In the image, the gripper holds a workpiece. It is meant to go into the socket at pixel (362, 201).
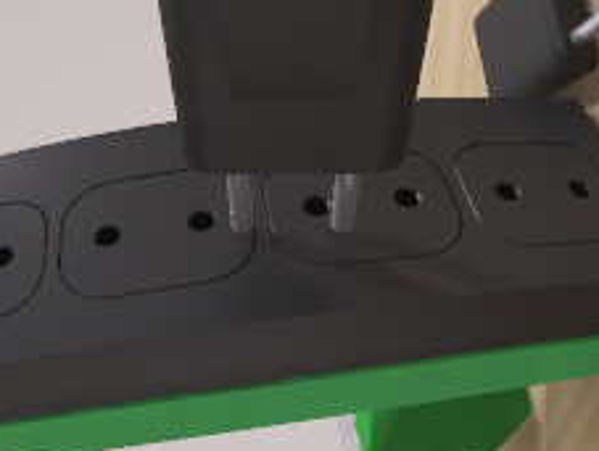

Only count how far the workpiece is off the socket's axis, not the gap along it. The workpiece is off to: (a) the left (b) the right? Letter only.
a
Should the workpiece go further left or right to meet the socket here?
right
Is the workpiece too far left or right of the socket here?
left
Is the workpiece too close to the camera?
Yes.
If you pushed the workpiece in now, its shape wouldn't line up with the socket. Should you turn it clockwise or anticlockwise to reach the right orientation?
Turn it anticlockwise.
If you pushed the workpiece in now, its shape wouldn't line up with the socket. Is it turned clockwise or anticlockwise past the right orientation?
It's turned clockwise past it.
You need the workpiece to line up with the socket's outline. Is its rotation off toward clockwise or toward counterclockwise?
It's off toward clockwise.
